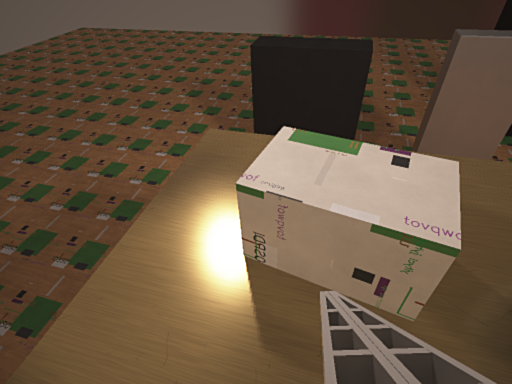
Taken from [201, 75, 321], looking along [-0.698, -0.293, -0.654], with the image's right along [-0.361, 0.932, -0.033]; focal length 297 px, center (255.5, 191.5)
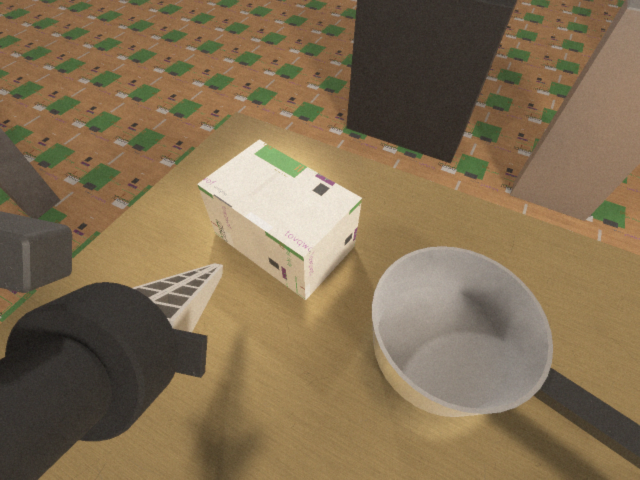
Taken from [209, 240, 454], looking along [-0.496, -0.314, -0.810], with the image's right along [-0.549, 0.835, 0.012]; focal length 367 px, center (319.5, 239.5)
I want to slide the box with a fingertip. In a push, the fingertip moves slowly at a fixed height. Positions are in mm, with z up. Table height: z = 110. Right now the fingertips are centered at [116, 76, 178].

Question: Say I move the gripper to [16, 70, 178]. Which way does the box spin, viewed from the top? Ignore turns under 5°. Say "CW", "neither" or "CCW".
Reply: neither

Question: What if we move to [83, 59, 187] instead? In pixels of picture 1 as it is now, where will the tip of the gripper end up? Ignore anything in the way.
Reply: [311, 234]

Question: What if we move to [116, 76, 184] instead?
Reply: [329, 294]
